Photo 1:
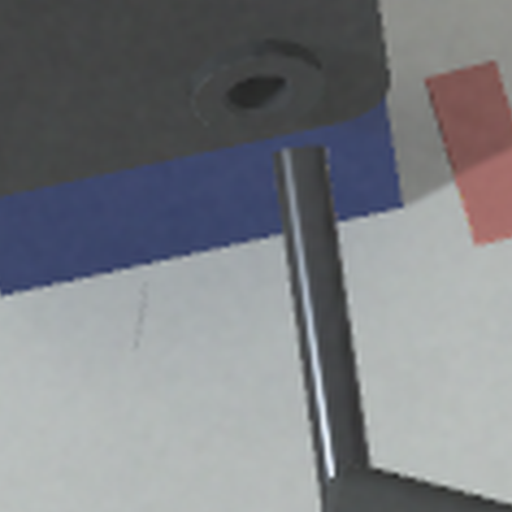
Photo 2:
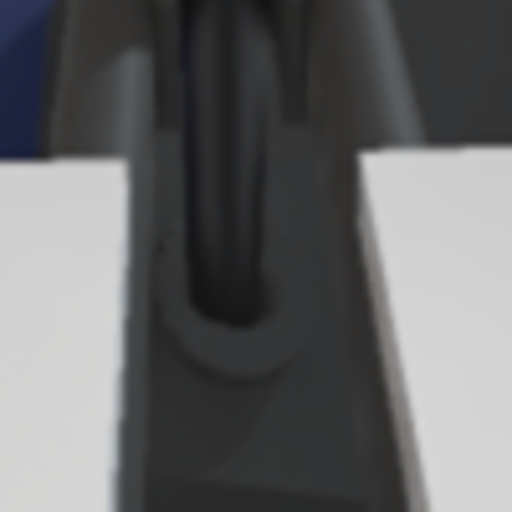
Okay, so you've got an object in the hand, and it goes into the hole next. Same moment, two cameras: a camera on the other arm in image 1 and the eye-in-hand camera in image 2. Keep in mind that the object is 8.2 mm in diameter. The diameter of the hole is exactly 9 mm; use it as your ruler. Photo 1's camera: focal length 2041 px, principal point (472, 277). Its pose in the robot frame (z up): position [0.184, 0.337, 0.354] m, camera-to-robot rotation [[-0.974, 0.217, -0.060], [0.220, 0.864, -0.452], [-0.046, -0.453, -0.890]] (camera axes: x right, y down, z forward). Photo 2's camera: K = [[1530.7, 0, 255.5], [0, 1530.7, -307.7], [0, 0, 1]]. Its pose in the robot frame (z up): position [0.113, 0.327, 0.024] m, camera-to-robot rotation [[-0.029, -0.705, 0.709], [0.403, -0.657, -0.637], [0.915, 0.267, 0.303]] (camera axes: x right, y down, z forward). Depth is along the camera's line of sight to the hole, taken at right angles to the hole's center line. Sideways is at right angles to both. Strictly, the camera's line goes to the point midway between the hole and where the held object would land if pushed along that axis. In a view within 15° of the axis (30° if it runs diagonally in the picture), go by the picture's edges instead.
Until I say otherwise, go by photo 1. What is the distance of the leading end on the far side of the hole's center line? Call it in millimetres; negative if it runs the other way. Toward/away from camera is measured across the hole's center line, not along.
5.0
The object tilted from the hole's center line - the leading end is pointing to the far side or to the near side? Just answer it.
Near side
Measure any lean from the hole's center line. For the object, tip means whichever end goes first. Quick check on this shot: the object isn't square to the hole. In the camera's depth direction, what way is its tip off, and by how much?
Toward the camera, 22.8°
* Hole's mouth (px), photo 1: (259, 96)
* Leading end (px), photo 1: (298, 151)
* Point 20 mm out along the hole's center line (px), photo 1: (282, 209)
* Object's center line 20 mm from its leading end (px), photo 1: (317, 281)
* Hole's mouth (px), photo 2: (237, 288)
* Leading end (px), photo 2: (223, 288)
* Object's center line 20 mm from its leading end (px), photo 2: (224, 188)
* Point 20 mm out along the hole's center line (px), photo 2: (310, 212)
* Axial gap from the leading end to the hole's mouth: 7.8 mm
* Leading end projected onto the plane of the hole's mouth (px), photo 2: (197, 316)
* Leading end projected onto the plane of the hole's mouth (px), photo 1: (289, 108)
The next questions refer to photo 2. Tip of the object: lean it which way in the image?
Left
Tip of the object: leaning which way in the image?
Right
